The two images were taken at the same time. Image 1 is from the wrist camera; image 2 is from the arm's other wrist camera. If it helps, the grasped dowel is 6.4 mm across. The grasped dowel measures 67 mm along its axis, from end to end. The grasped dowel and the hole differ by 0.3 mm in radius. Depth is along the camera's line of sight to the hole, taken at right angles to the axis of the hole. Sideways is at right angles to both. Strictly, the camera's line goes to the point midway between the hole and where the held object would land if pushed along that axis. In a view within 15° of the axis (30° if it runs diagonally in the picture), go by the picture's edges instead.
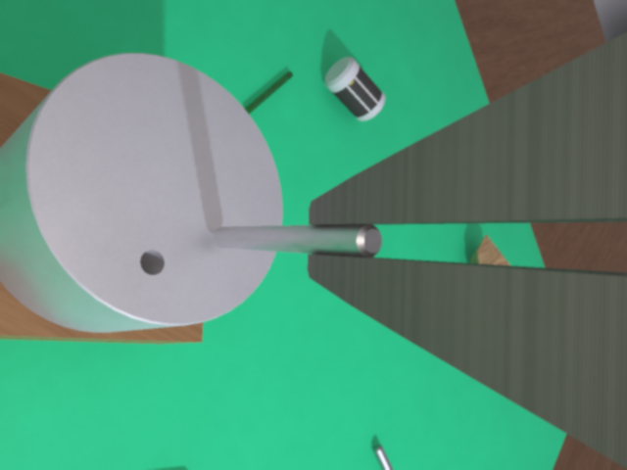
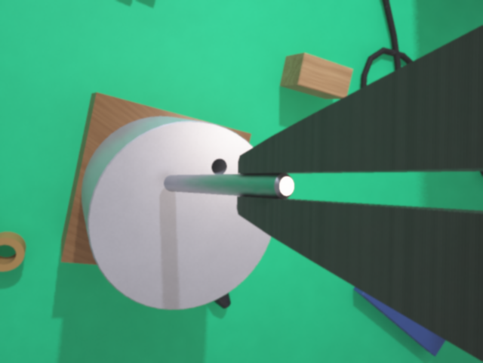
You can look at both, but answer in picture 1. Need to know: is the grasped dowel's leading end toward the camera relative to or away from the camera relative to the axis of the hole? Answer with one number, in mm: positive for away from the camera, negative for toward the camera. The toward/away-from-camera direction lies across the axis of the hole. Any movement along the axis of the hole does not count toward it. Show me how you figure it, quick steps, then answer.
Picture 1: tip at (221, 237), hole at (152, 262)
Picture 2: tip at (170, 183), hole at (219, 166)
Let g be the gap along the axis, d the offset away from picture 1's camera, and s the offset downward in picture 1
s ≈ -1.3 mm
In picture 1 it looks 20.9 mm out along the axis: 0.47 g + 0.88 d + 0.01 s = 20.9
In picture 2 it looks -14.9 mm out along the axis: 0.39 g - 0.77 d - 0.5 s = -14.9
Solving: g = 3.4 mm, d = 21.9 mm
=> 21.9

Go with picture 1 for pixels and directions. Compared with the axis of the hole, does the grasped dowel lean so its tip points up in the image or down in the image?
up

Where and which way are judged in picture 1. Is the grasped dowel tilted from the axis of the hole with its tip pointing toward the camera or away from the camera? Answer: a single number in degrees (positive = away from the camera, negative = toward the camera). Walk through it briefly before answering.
Tip at (221, 237)
50 mm back along its center line: (319, 239)
If it were straight, that would be at (346, 200)
The difference has a component of 31.2 px toward the camera
At about 2.97 px/mm, that's 31.2 / 2.97 = 10.5 mm
Its rear end leans asin(10.5 / 50) = 12° that way, so its tip points away from the camera
=> 12
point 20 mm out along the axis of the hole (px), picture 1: (191, 251)
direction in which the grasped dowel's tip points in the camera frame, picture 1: [-0.57, -0.01, 0.82]
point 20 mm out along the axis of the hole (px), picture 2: (239, 175)
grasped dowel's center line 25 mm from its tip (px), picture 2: (202, 184)
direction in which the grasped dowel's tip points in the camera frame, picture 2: [-0.57, -0.01, 0.82]
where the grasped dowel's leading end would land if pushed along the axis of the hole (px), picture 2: (168, 181)
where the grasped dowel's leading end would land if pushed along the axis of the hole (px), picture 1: (215, 239)
